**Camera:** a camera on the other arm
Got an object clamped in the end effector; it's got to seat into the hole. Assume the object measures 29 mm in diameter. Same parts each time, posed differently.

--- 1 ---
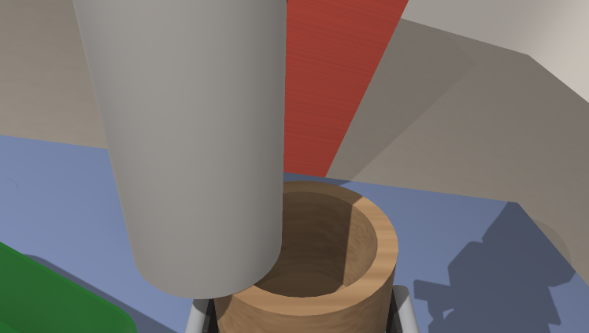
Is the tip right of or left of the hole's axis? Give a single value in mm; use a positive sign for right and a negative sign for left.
-18.5
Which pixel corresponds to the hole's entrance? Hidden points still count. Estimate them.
(301, 238)

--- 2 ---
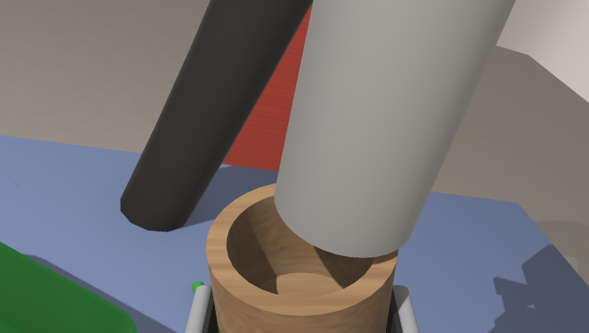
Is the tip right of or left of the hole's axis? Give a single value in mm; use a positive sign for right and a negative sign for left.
8.4
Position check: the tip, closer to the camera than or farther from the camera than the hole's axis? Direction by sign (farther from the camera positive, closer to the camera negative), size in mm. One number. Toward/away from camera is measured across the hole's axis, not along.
5.7
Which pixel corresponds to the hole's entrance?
(301, 238)

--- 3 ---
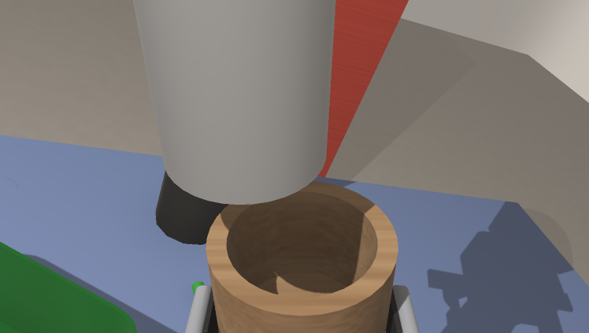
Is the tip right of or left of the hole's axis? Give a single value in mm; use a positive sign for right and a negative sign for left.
-9.9
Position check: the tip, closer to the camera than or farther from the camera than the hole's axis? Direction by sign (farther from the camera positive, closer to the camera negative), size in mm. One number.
2.3
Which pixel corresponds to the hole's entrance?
(301, 238)

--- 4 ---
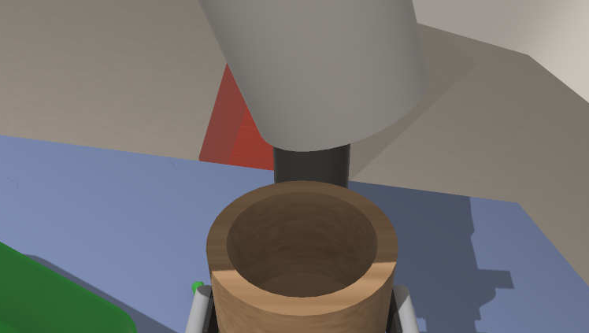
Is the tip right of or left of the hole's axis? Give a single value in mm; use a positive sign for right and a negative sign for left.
6.3
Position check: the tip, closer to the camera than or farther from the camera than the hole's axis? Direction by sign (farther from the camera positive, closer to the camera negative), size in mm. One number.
0.9
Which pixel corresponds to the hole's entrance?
(301, 238)

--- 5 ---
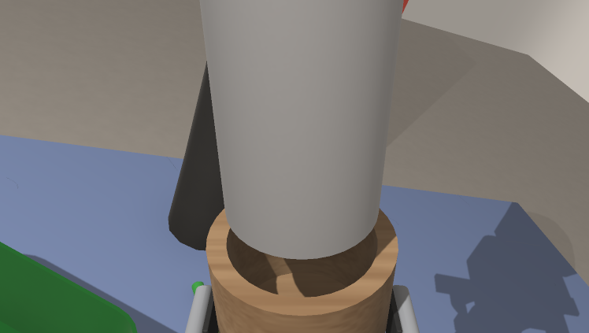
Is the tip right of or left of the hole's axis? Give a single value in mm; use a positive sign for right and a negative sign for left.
0.0
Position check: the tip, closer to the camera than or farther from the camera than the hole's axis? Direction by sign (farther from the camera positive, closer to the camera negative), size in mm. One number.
0.0
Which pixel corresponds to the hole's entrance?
(301, 238)

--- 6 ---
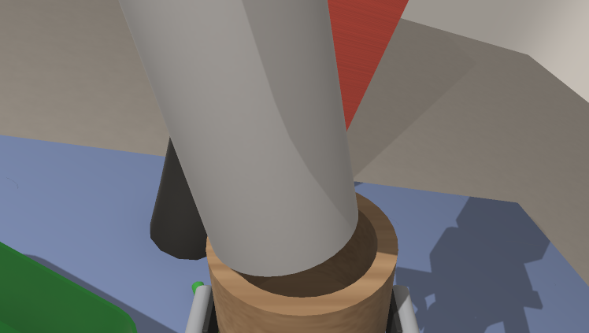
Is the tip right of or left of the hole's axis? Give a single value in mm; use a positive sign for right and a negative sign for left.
-3.6
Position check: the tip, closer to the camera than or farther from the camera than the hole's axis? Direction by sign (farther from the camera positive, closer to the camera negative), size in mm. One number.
-0.5
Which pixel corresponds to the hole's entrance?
(301, 238)

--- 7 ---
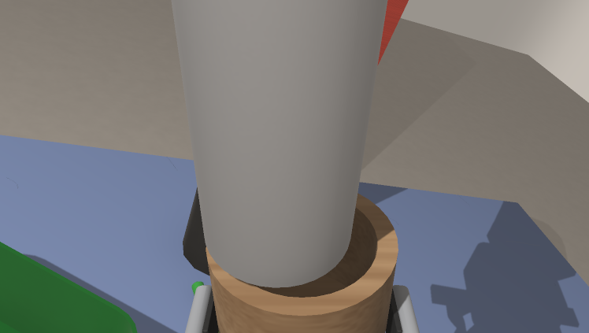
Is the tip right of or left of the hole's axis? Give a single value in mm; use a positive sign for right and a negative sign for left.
-4.7
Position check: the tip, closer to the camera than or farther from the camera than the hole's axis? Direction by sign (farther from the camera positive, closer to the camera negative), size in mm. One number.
0.6
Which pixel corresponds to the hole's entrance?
(301, 238)

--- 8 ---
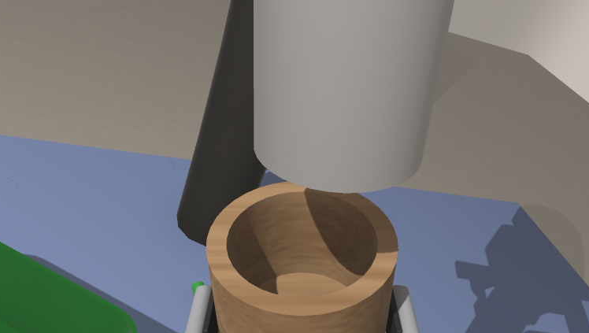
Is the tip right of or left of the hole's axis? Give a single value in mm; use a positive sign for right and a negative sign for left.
6.2
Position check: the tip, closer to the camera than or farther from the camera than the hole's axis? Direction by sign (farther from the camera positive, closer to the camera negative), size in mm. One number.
-0.3
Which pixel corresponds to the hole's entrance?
(301, 238)
